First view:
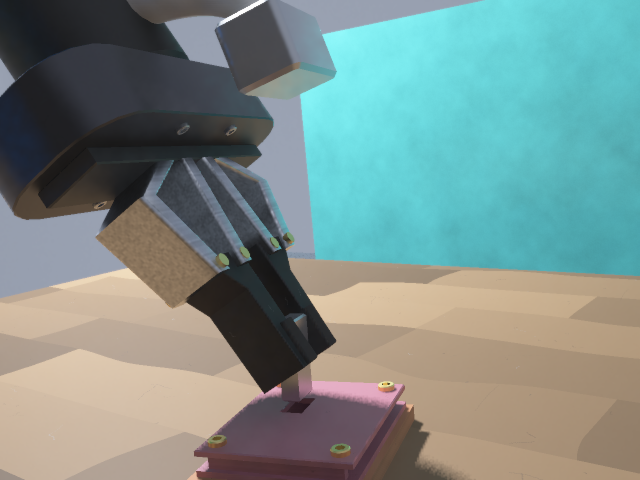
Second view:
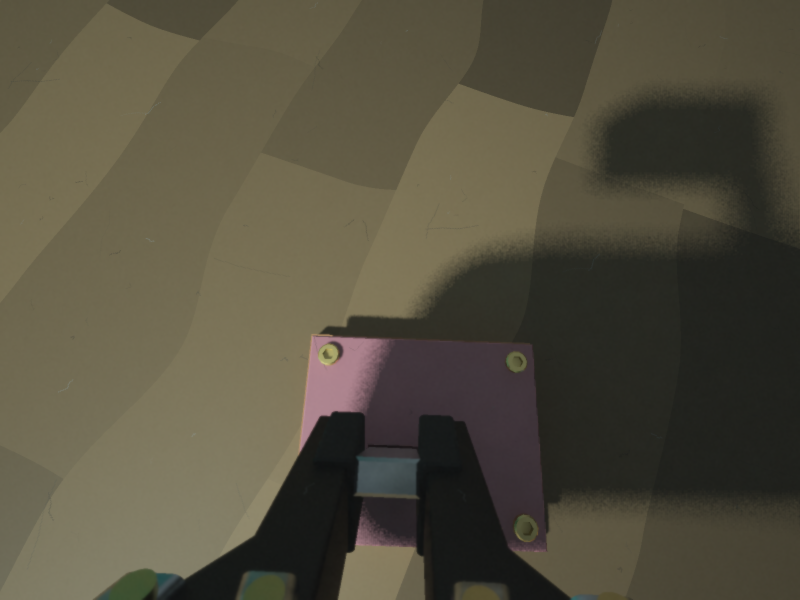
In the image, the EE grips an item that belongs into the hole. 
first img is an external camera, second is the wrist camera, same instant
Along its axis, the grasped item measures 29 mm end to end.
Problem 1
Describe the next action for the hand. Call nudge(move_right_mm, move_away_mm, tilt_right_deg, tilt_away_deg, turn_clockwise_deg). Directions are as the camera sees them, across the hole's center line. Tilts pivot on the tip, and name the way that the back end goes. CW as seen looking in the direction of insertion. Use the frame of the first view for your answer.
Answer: nudge(-0.3, 0.1, -1, -2, 0)
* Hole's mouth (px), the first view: [297, 405]
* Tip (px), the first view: [297, 396]
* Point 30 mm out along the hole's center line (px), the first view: [289, 322]
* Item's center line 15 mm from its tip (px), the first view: [294, 355]
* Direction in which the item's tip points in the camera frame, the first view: [0.08, 0.99, 0.11]
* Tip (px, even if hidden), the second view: [392, 461]
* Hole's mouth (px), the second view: [392, 461]
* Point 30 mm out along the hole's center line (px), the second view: [392, 478]
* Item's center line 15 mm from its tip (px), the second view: [389, 468]
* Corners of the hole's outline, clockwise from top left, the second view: [367, 444], [418, 446], [417, 479], [365, 477]
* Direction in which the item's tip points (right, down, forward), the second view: [0.01, 0.31, 0.95]
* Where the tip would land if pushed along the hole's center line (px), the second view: [392, 460]
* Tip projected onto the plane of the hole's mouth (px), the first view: [298, 405]
